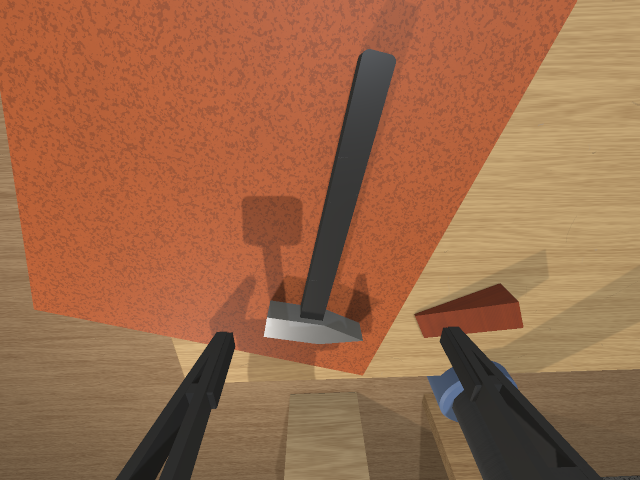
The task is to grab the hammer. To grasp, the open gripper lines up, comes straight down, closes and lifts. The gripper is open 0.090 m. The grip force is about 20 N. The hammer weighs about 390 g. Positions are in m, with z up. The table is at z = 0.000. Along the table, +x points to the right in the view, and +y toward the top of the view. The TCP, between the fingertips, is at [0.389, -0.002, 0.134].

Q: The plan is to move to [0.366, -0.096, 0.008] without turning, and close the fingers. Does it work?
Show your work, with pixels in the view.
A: Open fingertips: [254, 311] and [346, 309]
Their height above the table: 0.008 m
Way in: clear.
The fingers overlap it by 0.016 m from their tips.
Width at the pads: 0.054 m
Once gripped, the pads press on it about 10° from head-on.
Weight: about 390 g
Center of mass: [309, 311], 0.012 m horizontally from the middle of where it's gripped
The pads can hold that.
Answer: Yes
